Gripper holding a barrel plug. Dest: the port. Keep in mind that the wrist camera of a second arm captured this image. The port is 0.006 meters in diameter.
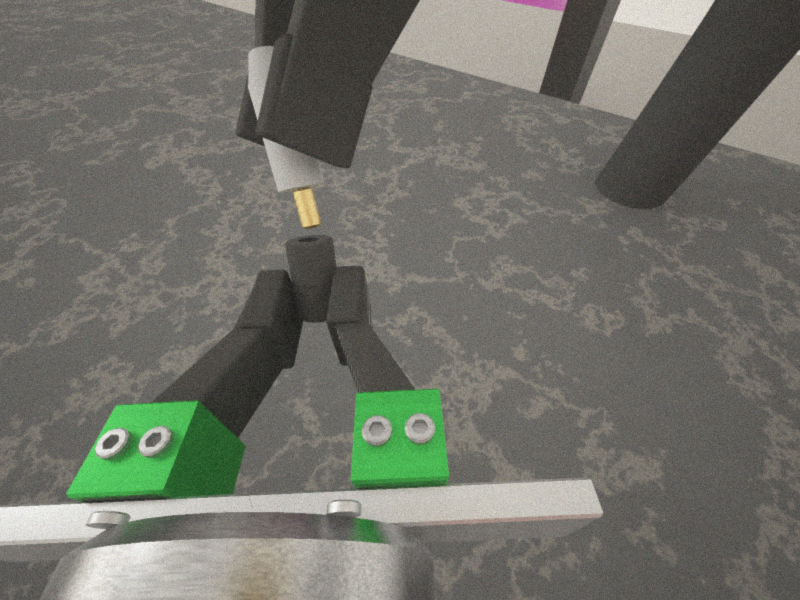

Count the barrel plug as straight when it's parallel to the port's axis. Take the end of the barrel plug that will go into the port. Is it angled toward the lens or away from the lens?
Toward the lens

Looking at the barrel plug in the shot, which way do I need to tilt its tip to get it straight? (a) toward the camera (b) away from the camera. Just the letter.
b

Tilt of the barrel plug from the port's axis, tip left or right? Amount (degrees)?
6.5 degrees right

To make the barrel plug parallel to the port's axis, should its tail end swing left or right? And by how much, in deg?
6.5 degrees right

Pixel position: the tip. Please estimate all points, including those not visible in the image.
(312, 227)

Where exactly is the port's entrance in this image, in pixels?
(309, 239)

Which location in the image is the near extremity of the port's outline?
(309, 242)

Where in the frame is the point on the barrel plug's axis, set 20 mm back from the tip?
(292, 153)

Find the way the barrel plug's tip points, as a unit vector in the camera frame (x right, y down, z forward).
[0.20, 0.94, 0.27]

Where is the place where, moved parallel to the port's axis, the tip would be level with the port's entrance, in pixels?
(314, 241)

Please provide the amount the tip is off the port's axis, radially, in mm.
3.5
